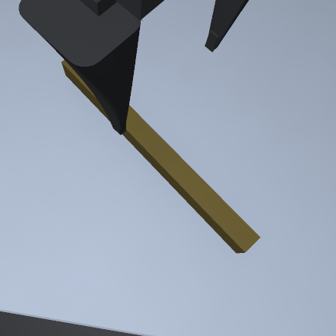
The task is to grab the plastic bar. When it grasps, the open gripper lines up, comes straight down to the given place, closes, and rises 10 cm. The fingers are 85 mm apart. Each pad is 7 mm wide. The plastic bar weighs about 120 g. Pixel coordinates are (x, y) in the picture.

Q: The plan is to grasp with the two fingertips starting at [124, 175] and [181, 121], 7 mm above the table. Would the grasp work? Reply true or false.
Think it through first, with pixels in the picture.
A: Way in: clear.
The fingers overlap it by 17 mm from their tips.
Width at the pads: 20 mm
Once gripped, the pads press on it head-on.
Weight: about 120 g
Center of mass: [152, 147], 0 mm horizontally from the middle of where it's gripped
The pads can hold that.
Answer: true
